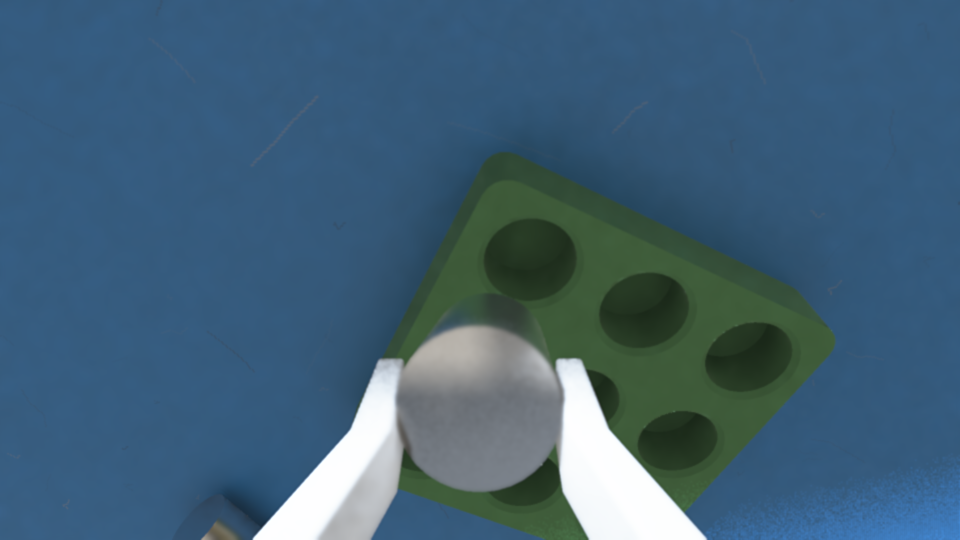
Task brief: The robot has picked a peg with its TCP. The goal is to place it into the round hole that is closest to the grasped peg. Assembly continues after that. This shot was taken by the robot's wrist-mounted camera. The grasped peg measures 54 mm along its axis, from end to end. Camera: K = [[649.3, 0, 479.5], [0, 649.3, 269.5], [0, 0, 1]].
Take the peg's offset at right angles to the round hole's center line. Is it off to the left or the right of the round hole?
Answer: left
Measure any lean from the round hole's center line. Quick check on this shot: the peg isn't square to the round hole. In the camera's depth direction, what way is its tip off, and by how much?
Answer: Away from the camera, 25°
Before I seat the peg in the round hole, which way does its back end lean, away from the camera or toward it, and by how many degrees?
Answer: Toward the camera, by 25 degrees.
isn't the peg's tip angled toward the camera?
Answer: no
